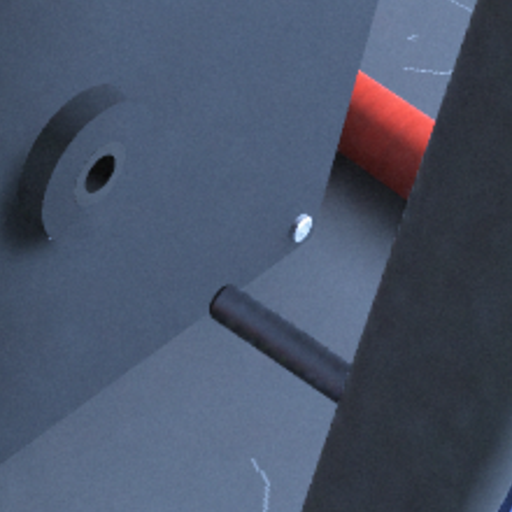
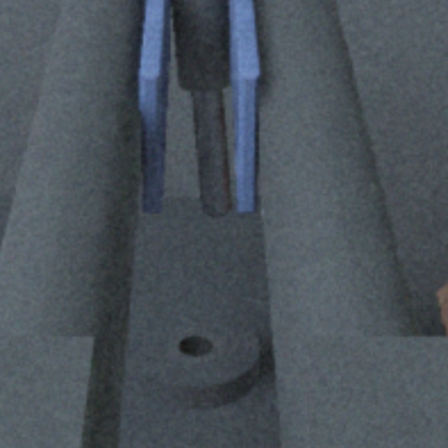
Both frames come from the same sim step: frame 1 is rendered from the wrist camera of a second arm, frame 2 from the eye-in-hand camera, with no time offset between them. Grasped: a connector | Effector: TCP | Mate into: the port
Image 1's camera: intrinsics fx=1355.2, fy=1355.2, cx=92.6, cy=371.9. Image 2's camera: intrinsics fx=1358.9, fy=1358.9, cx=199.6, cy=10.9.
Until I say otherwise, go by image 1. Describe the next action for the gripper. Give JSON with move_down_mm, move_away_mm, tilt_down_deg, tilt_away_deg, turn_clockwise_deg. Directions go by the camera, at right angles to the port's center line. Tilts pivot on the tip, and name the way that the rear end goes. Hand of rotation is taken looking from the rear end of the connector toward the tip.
{"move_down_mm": -3.4, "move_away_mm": 0.4, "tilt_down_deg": 1, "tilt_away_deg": -5, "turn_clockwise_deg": 0}
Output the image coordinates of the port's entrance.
[99, 173]
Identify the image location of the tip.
[217, 297]
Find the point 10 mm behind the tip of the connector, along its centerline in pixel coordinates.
[299, 353]
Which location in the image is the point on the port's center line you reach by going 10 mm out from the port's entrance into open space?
[170, 222]
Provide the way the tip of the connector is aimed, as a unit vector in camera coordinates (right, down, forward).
[-0.76, -0.56, 0.33]
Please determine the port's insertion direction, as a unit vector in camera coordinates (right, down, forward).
[-0.72, -0.56, 0.42]
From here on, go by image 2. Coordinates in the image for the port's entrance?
[195, 346]
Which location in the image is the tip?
[217, 211]
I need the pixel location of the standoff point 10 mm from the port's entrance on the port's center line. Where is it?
[195, 281]
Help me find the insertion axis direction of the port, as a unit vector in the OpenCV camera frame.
[0.00, 0.93, 0.37]
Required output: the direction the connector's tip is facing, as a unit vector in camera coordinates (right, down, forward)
[0.08, 0.94, 0.32]
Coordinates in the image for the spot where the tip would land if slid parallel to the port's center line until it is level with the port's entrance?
[216, 337]
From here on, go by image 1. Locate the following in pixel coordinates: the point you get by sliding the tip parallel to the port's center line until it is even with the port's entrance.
[80, 199]
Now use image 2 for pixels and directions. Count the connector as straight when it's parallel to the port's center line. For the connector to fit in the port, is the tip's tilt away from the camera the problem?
No
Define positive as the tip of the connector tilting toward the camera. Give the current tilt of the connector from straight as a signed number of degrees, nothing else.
3.2
